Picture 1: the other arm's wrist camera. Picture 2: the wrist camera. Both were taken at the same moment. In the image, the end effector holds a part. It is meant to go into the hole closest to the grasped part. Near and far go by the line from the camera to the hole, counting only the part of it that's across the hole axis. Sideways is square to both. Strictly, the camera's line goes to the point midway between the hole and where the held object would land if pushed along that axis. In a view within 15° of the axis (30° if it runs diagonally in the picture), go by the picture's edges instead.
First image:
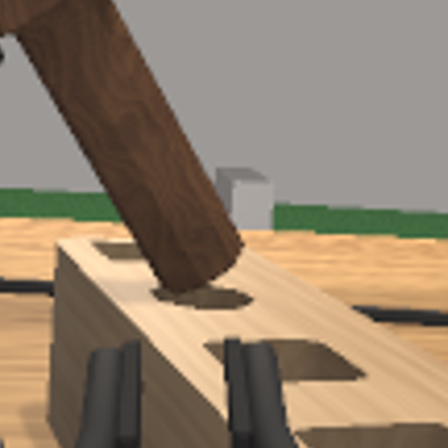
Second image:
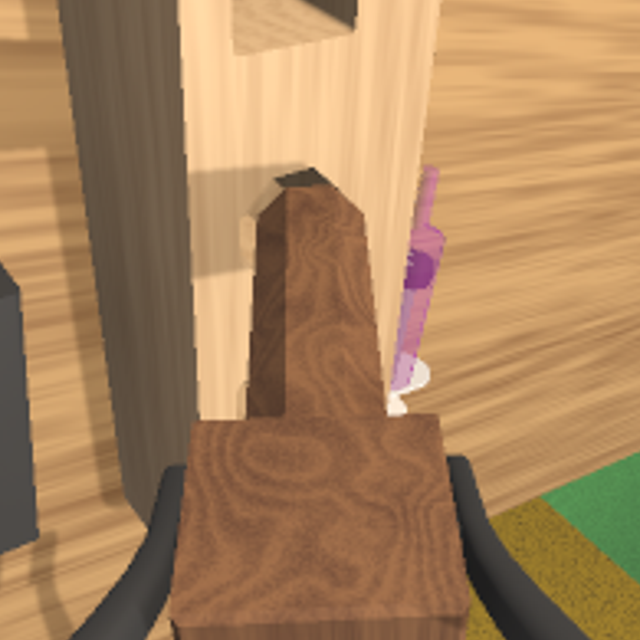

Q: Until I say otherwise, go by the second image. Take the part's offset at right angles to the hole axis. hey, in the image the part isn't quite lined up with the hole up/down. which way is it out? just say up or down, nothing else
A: up
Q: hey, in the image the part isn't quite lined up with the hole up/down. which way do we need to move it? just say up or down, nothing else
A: down
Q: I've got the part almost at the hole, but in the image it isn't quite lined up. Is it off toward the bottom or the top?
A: top
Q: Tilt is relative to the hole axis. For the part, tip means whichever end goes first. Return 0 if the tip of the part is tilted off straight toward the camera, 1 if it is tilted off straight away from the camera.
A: 1
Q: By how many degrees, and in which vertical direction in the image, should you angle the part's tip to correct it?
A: 24° down
